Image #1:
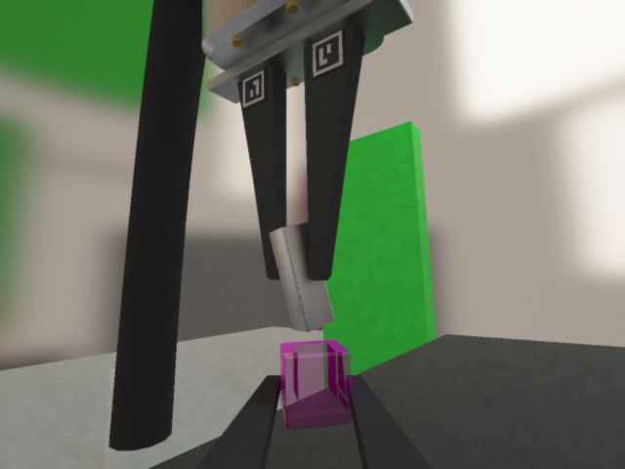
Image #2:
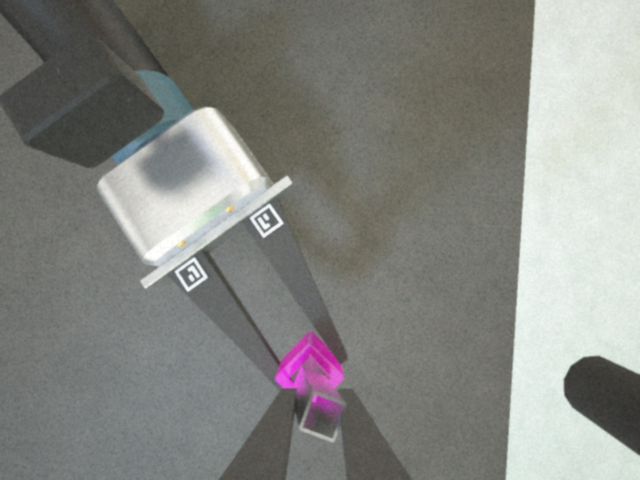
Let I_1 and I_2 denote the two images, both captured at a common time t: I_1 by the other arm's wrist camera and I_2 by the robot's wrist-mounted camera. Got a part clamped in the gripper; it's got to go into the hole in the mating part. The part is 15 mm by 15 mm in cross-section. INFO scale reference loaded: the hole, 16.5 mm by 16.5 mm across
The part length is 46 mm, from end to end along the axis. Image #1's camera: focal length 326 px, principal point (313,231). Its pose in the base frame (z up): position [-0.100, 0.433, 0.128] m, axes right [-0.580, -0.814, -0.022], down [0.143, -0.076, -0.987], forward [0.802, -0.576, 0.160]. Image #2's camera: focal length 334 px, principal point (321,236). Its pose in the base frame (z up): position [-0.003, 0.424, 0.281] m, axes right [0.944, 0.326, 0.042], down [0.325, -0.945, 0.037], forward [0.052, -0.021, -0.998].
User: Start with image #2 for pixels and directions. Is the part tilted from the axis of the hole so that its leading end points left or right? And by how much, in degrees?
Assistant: 8.5° left
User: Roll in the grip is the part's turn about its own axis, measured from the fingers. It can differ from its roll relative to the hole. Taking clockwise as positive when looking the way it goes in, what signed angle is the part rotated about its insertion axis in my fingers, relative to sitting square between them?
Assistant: 20.8°
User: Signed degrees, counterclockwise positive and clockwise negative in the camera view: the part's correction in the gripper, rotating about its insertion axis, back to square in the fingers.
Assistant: 20.8°
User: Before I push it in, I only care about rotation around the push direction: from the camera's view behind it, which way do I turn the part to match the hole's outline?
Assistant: Clockwise
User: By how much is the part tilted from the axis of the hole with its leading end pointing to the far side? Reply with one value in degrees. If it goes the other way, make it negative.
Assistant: 10.3
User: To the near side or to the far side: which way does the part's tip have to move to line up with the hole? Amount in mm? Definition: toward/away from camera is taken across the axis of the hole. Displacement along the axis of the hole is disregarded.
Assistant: 0 mm
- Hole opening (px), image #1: (313,348)
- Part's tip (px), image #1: (313,325)
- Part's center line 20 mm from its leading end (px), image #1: (302,282)
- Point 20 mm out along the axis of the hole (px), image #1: (312,303)
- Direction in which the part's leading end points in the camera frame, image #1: [0.25, 0.97, -0.06]
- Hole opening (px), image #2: (309,378)
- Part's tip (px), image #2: (308,385)
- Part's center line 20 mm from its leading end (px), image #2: (314,397)
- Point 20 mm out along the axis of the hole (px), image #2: (308,394)
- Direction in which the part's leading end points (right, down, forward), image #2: [-0.16, 0.18, 0.97]
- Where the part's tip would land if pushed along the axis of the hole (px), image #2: (309,377)
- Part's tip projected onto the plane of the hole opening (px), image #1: (313,348)
